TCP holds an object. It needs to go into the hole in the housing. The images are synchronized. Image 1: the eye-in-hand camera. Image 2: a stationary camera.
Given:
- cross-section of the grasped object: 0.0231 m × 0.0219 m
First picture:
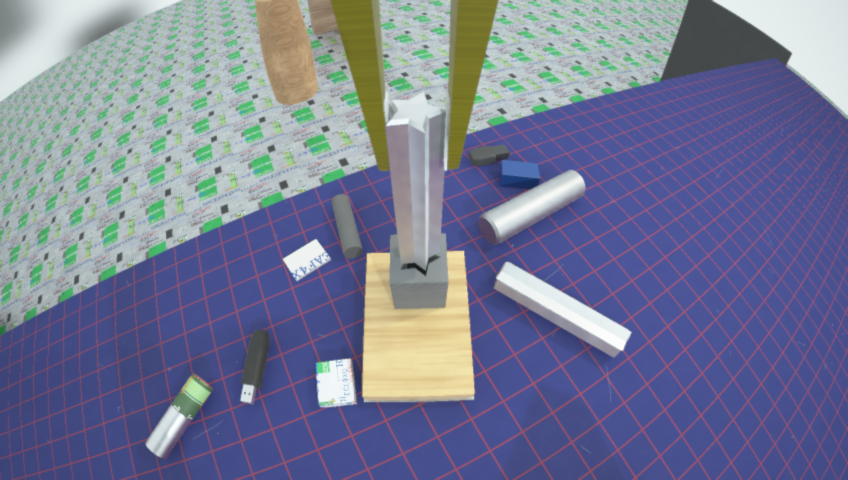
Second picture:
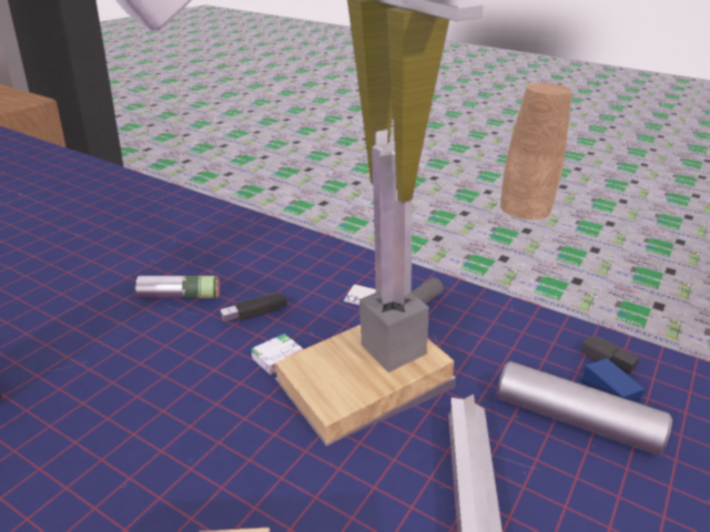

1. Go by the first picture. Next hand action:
It's lined up and straight, so guide it straight in.
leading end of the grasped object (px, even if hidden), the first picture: (418, 253)
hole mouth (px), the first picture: (418, 257)
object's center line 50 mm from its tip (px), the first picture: (416, 200)
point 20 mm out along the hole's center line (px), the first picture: (417, 239)
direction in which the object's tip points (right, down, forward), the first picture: [0.00, 0.51, 0.86]
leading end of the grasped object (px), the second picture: (393, 296)
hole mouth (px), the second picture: (393, 302)
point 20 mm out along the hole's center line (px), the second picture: (393, 278)
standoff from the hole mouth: 5.2 mm
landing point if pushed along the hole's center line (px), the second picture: (393, 302)
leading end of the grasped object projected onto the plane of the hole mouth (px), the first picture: (418, 257)
